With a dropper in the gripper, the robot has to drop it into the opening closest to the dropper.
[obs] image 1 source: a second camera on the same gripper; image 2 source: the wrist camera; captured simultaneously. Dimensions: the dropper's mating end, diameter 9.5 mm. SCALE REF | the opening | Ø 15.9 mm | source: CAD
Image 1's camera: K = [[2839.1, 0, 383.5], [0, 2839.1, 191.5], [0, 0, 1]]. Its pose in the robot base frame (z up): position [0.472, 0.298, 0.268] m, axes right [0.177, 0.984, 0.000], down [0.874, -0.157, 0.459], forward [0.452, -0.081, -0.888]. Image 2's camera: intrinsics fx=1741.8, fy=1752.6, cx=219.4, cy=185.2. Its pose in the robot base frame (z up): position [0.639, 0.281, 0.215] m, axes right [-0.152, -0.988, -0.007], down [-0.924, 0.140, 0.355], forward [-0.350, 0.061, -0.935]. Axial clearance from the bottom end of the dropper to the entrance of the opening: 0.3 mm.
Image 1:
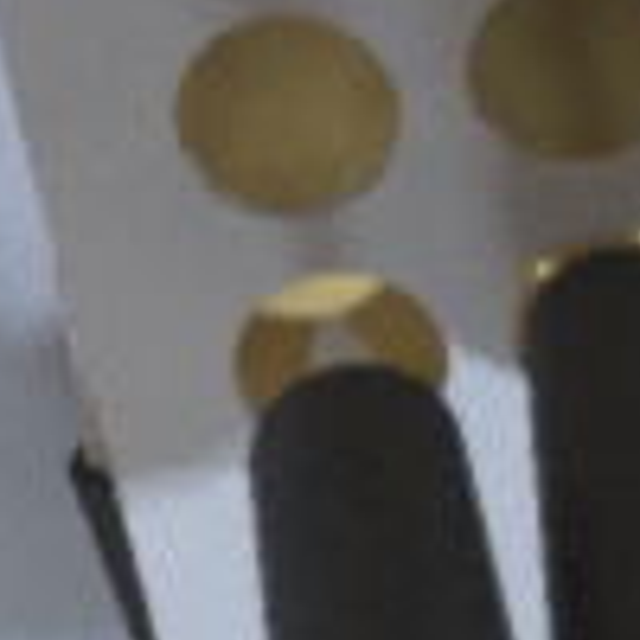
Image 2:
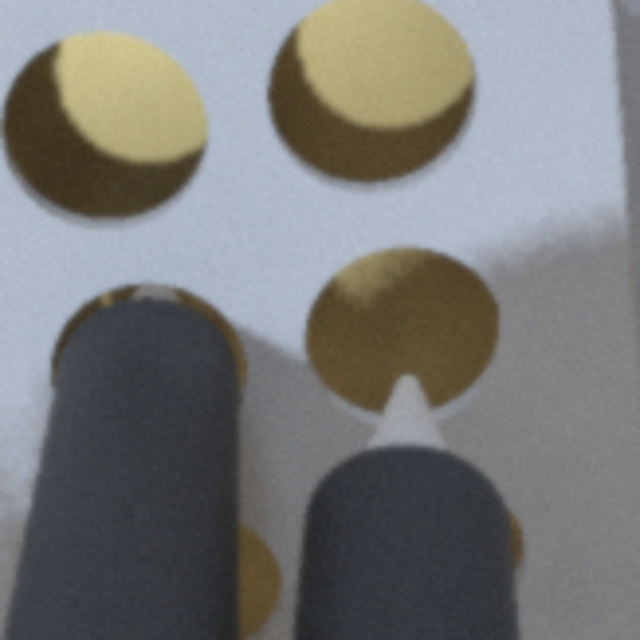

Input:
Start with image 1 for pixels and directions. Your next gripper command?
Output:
Swing the dropper's back end 5.3° to the left and 3.7° away from the viewer, pivoting on its tip. Move the dropper 4 mm away from the viewer. Then slide it straight in.
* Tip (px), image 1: [333, 324]
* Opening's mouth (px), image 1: [341, 369]
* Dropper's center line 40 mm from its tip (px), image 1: [385, 623]
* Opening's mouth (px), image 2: [403, 339]
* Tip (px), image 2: [408, 385]
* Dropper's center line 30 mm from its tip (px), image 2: [405, 623]
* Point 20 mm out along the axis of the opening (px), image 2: [430, 466]
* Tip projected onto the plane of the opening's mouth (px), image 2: [407, 383]
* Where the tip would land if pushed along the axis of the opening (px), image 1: [333, 322]
